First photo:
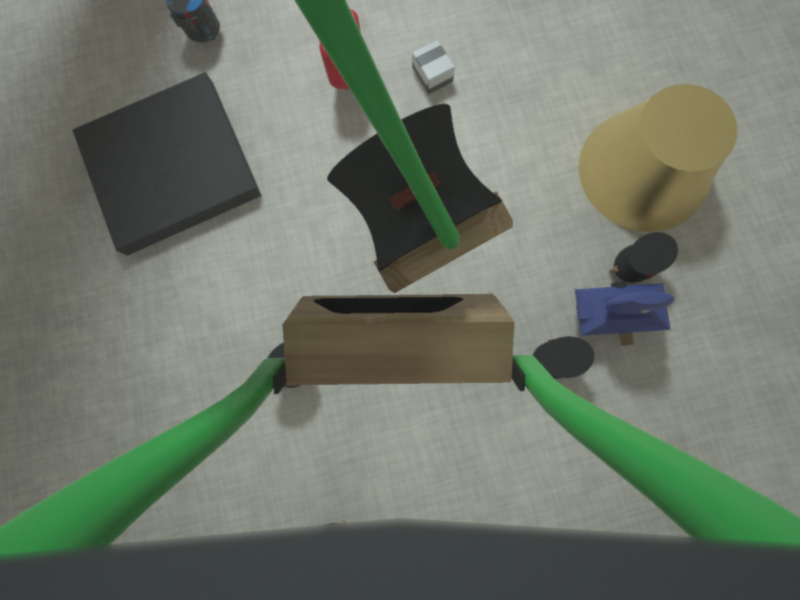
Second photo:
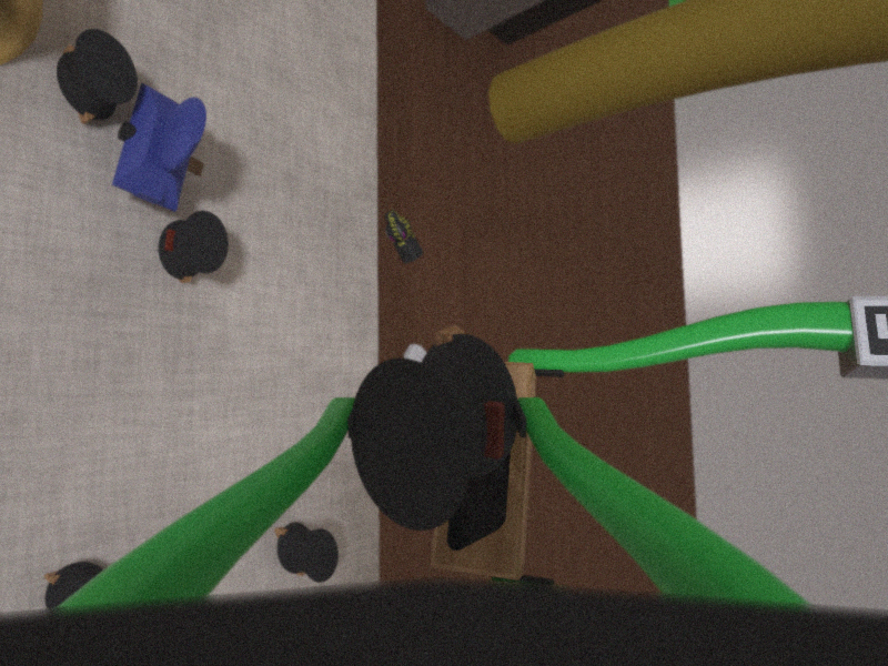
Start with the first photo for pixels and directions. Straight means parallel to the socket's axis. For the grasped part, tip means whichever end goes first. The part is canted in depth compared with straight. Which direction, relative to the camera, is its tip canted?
Toward the camera
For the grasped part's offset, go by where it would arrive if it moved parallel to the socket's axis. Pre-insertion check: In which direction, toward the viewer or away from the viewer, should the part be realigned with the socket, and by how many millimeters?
Toward the viewer, 2.0 mm
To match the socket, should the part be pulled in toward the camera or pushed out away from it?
Pulled in
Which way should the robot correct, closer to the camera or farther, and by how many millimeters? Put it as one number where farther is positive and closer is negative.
-2.0 mm
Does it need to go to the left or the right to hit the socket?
left
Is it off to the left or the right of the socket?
right
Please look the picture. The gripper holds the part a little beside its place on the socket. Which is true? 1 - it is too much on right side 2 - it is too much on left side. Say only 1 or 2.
1
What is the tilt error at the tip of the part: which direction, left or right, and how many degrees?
Right, 29°
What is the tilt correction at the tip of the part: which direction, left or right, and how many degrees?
Left, 29°
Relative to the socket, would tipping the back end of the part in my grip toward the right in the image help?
Yes
